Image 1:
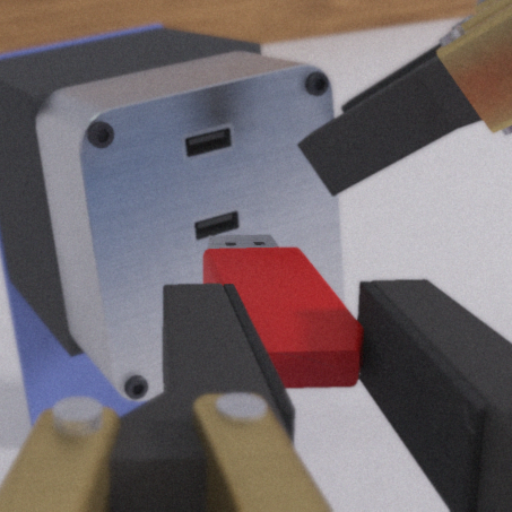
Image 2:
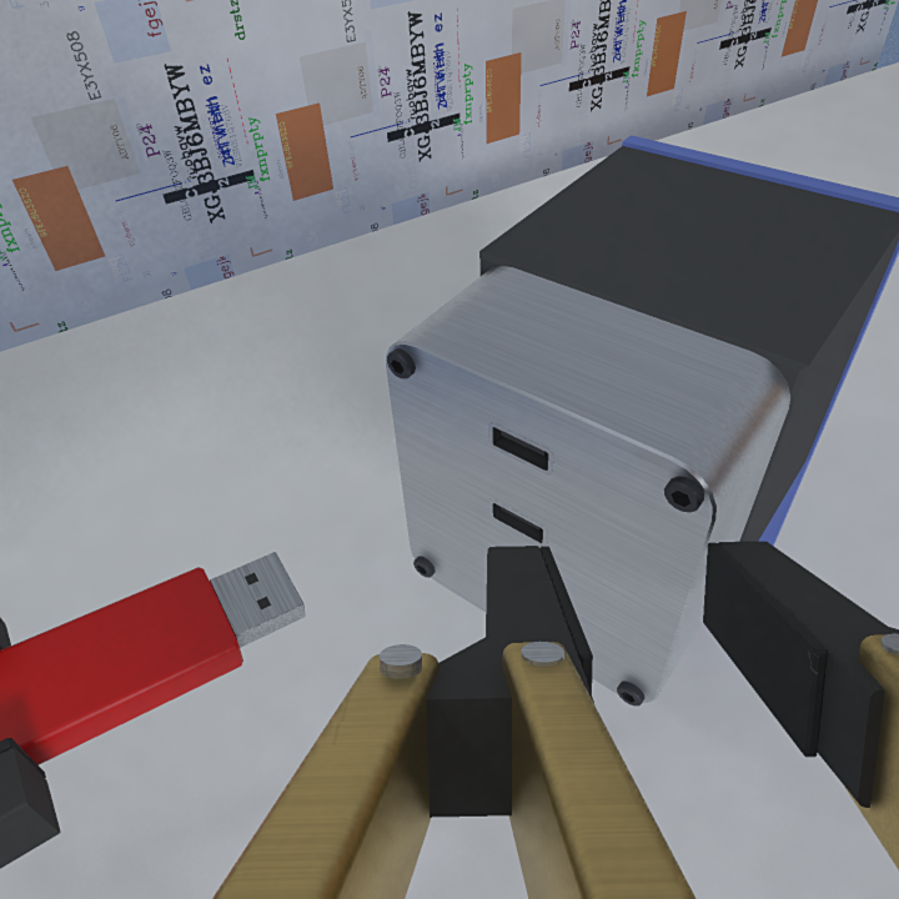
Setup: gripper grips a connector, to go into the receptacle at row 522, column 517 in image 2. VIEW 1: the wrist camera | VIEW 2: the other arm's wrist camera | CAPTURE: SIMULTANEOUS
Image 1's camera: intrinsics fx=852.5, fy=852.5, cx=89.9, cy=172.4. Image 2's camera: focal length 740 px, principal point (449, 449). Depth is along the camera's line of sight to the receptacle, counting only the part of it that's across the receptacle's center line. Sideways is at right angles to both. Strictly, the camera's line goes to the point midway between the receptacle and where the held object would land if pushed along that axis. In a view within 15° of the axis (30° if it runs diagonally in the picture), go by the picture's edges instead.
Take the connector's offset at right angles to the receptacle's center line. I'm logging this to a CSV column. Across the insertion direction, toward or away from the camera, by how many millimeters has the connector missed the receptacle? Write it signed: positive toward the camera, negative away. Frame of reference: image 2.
3
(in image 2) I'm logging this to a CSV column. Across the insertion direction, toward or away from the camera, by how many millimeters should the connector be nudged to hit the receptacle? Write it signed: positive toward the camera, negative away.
-3
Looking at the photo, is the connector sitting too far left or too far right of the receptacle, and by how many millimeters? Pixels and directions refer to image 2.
Too far left, 23 mm
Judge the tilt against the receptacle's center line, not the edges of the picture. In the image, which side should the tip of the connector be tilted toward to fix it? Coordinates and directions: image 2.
Left
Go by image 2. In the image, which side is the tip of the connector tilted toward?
Right
